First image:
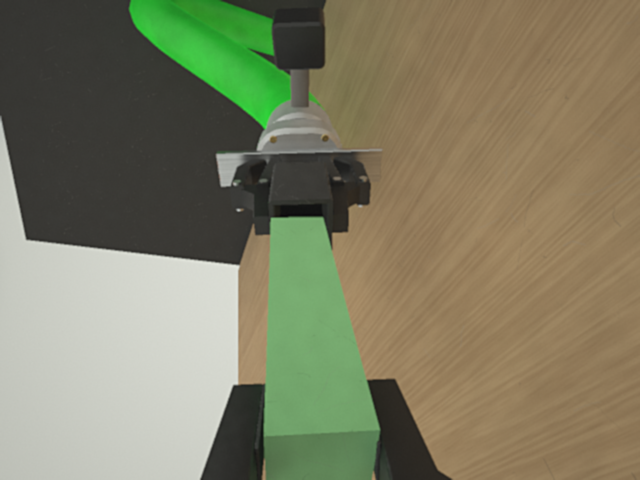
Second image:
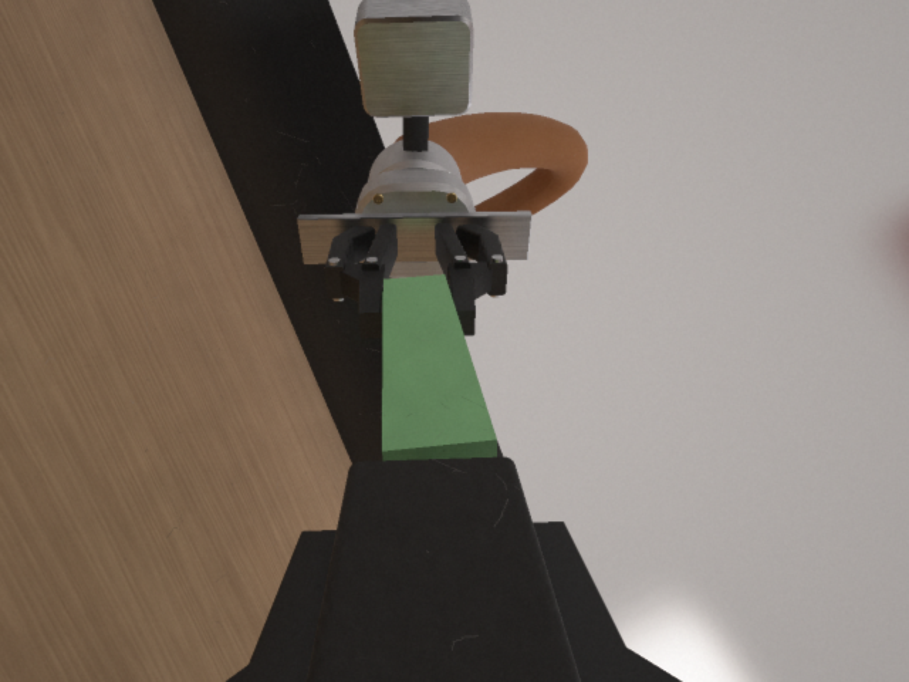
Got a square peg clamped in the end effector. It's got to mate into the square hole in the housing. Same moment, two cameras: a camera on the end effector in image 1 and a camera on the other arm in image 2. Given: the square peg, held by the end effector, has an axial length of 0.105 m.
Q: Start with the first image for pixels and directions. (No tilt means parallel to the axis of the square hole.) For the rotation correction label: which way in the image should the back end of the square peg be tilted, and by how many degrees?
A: Left, 3°

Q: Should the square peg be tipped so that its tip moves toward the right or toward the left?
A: Its tip should move toward the right.

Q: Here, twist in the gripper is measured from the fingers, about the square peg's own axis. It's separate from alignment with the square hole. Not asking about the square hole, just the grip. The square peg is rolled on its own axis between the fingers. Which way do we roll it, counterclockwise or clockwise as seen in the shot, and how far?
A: Counterclockwise, 3°

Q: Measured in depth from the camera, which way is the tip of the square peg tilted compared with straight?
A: Away from the camera

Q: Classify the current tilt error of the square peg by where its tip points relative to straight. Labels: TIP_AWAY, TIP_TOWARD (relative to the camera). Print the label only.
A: TIP_AWAY

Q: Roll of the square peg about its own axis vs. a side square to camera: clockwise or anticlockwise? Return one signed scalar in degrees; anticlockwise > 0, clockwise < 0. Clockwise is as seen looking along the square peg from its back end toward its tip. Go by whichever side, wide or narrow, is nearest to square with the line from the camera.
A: -6

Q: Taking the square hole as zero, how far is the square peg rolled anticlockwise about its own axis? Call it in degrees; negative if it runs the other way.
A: -3

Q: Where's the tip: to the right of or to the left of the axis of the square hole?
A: left

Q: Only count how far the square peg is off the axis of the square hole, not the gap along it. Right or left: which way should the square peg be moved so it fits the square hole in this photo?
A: right
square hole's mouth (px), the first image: (301, 227)
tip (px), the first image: (296, 240)
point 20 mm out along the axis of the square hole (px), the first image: (302, 250)
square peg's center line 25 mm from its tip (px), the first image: (299, 269)
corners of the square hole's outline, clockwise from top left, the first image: (274, 205), (327, 203), (327, 248), (277, 250)
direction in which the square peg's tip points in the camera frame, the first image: [-0.08, -0.44, 0.89]
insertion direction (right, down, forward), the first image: [-0.03, -0.51, 0.86]
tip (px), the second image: (442, 490)
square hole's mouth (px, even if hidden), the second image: (433, 527)
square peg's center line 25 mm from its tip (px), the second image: (433, 423)
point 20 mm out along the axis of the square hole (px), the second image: (430, 466)
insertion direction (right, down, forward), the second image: [0.04, 0.34, -0.94]
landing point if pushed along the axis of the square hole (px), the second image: (445, 528)
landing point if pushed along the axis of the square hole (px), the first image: (296, 228)

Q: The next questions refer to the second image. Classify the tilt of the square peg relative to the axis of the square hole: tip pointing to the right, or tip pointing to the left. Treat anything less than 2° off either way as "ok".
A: right

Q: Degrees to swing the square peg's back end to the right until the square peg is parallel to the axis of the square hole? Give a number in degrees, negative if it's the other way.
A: 3
